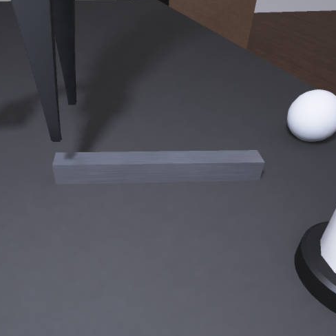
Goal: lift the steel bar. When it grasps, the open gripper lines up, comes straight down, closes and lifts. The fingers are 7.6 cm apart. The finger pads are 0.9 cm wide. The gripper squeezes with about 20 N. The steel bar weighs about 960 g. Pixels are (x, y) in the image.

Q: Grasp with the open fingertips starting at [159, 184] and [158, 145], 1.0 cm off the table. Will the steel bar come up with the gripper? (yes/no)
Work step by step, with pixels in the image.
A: Way in: clear.
The fingers overlap it by 1.3 cm from their tips.
Width at the pads: 2.4 cm
Once gripped, the pads press on it head-on.
Weight: about 960 g
Center of mass: [159, 166], 0.0 cm horizontally from the middle of where it's gripped
The pads can hold that.
Answer: yes
